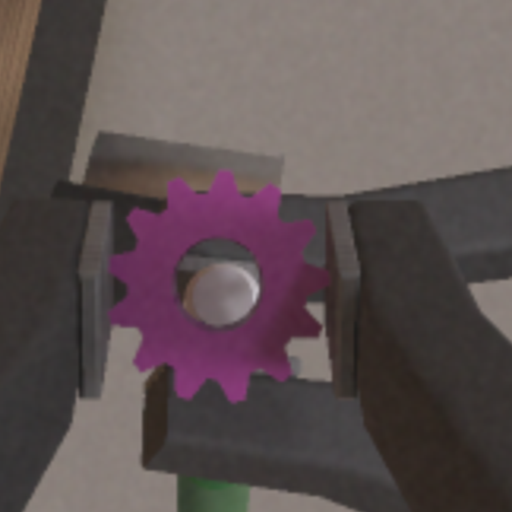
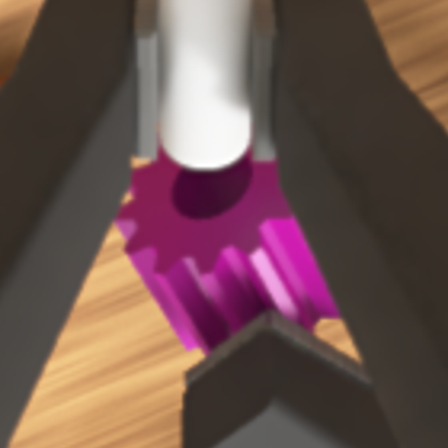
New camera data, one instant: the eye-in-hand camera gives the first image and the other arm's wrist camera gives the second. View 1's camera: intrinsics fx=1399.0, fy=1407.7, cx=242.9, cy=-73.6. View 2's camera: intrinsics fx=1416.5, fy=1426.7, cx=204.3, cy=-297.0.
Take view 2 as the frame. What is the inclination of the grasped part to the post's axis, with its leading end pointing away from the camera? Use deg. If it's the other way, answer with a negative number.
-1
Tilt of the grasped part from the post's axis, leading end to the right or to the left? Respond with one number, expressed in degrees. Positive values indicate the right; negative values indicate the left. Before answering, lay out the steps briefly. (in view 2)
Leading end at (211, 182)
10 mm back along its center line: (243, 238)
If it were straight, that would be at (211, 244)
The difference has a component of 32.0 px to the right
At about 8.55 px/mm, that's 32.0 / 8.55 = 3.7 mm
Its rear end leans asin(3.7 / 10) = 22° that way, so its leading end points to the left
Final answer: -22
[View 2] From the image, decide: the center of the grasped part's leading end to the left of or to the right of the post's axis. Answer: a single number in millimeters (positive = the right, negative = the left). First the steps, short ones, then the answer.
Leading end at (211, 182), post at (204, 141)
Gap along the axis ≈ 7.1 mm
Pushed straight on, it lands at (211, 136)
Its miss has a component of 6.9 px to the right
Scale that way ≈ 9.01 px/mm
Offset = 6.9 / 9.01 = 0.8 mm
Final answer: 0.8
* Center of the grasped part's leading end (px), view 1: (217, 282)
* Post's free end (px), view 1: (223, 297)
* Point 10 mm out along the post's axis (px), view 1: (224, 266)
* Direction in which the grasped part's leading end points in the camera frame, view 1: [-0.02, 0.23, 0.97]
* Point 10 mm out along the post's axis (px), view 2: (204, 205)
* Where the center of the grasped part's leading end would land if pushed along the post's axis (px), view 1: (217, 303)
